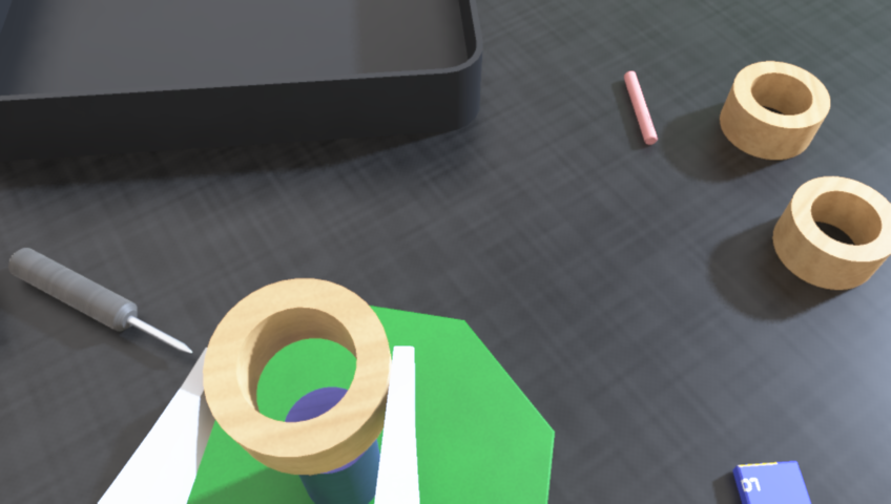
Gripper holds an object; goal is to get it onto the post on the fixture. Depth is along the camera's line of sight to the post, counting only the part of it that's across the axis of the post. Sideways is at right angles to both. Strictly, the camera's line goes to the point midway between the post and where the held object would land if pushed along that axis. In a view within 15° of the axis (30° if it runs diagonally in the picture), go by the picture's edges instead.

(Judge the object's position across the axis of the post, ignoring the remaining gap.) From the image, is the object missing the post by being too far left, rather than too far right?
Yes
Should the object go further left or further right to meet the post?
right
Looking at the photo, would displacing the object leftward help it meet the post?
No
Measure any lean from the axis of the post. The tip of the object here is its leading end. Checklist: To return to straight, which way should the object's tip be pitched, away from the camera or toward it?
The tip should be pitched 7° toward the camera.
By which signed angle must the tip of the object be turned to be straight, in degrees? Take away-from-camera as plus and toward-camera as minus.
-7°
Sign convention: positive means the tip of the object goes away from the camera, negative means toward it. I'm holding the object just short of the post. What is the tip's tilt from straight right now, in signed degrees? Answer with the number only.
7
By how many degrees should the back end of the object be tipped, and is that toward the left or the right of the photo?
3°, toward the right.
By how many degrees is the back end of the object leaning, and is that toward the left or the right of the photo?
3°, toward the left.
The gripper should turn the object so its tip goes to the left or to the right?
So the tip goes to the left.
